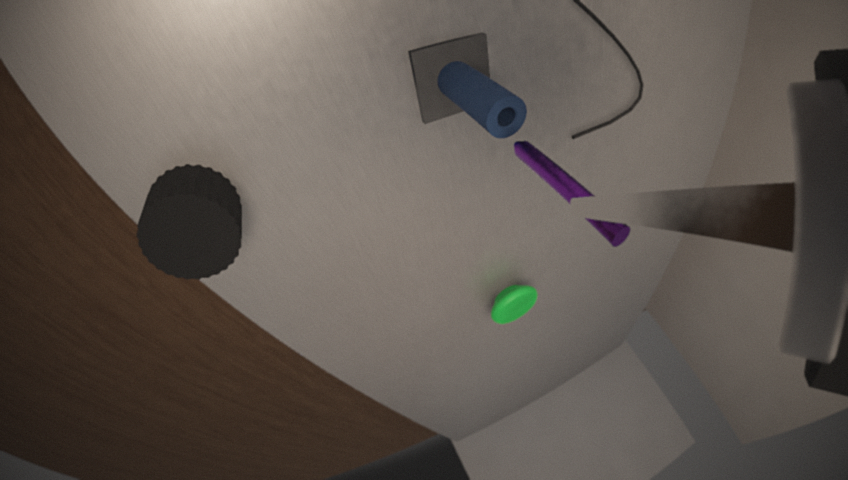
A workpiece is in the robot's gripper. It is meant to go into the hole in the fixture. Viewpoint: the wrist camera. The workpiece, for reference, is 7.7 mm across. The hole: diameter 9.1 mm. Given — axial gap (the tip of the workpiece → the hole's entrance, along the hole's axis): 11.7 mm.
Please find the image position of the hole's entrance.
[507, 117]
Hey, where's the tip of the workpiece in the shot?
[516, 144]
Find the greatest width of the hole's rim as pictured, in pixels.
21
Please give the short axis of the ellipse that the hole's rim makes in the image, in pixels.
16
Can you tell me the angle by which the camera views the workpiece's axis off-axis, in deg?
44
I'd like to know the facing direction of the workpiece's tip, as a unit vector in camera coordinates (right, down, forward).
[-0.36, -0.63, 0.69]
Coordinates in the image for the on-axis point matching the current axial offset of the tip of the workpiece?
[523, 130]
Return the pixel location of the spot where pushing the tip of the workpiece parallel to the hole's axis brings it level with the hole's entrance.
[500, 130]
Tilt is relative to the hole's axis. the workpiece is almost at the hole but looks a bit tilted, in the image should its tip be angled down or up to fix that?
its tip should be angled up.
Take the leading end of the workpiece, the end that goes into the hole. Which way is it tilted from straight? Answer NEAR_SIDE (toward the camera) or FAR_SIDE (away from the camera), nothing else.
FAR_SIDE
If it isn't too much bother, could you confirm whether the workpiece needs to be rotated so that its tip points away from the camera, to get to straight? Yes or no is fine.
No
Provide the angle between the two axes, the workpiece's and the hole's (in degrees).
4
